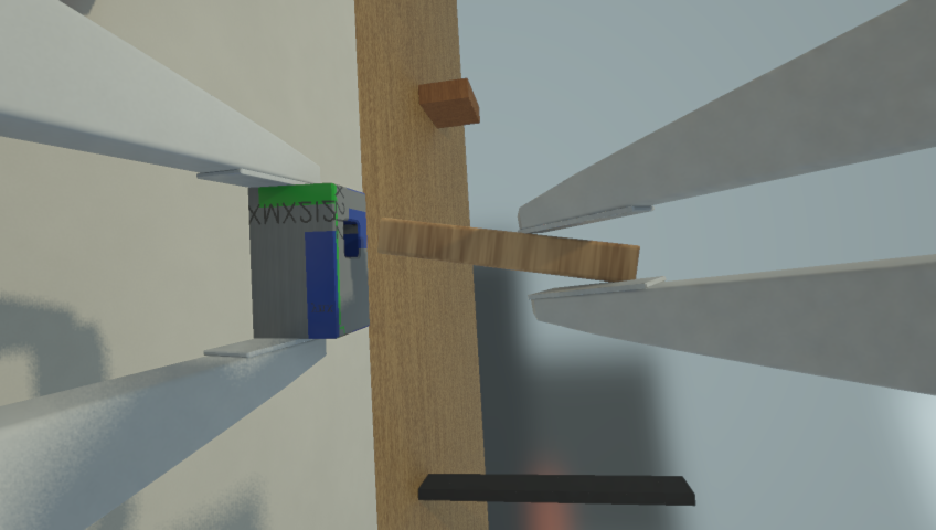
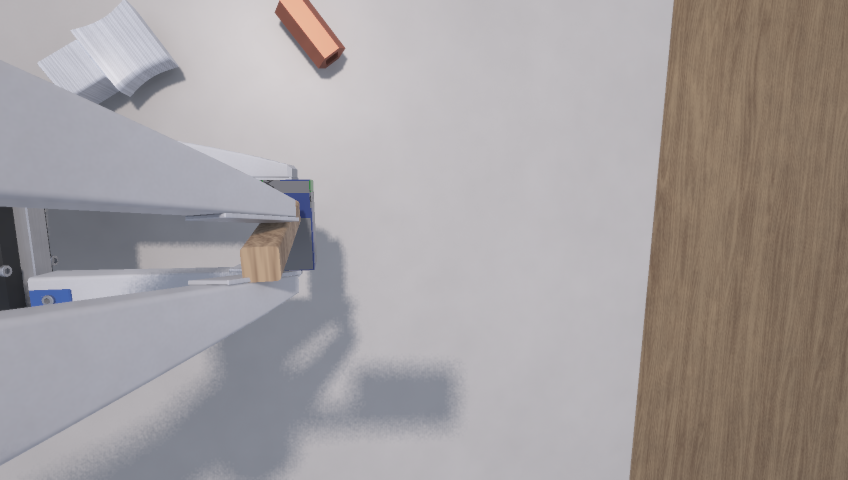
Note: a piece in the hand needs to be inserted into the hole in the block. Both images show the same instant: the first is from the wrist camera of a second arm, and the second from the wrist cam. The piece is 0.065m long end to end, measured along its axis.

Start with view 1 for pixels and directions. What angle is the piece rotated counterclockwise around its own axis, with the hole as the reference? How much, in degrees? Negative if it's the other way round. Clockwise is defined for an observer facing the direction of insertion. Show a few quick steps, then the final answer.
Across its tip, its midline runs from (383, 253) to (387, 218)
Matched to the hole, that would run from (383, 253) to (387, 218)
So it's rolled about 0°
So: 0
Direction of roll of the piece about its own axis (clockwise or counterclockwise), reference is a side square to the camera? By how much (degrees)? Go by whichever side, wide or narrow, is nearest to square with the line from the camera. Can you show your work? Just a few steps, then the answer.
Across its tip, its midline runs from (383, 253) to (387, 218)
Square to the camera, that would run from (383, 253) to (387, 218)
So it's rolled about 0°
So: 0°
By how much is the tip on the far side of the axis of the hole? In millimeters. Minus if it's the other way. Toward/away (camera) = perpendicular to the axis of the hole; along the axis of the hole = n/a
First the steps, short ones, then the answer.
Tip at (385, 235), hole at (352, 239)
Gap along the axis ≈ 8.9 mm
Pushed straight in, it lands at (354, 237)
Its miss has a component of 2.6 px farther from the camera
Scale that way ≈ 1.53 px/mm
Offset = 2.6 / 1.53 = 1.7 mm
So: 1.7
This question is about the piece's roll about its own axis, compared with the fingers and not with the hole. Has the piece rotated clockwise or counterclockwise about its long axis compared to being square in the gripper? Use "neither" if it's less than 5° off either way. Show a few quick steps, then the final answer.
Across its tip, its midline runs from (383, 253) to (387, 218)
Square in the fingers, that would run from (383, 253) to (387, 218)
So it's rolled about 0°
So: neither
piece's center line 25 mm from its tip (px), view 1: (475, 246)
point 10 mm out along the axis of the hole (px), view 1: (387, 237)
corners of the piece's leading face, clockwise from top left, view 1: (380, 217), (393, 219), (389, 253), (377, 253)
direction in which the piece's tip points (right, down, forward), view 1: [-0.98, -0.12, 0.18]
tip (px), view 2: (287, 212)
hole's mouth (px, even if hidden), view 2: (285, 212)
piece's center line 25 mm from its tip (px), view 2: (280, 227)
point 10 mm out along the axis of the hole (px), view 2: (283, 214)
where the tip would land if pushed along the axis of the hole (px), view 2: (290, 211)
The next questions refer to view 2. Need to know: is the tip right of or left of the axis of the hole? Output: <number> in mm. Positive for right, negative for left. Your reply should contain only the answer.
1.7
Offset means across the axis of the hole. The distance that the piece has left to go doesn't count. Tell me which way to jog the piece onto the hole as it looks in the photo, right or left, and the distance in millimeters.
Left, 1.7 millimeters
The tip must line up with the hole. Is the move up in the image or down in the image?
down
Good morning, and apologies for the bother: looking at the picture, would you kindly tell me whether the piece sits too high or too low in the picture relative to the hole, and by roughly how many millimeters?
Too high, by 0.7 mm
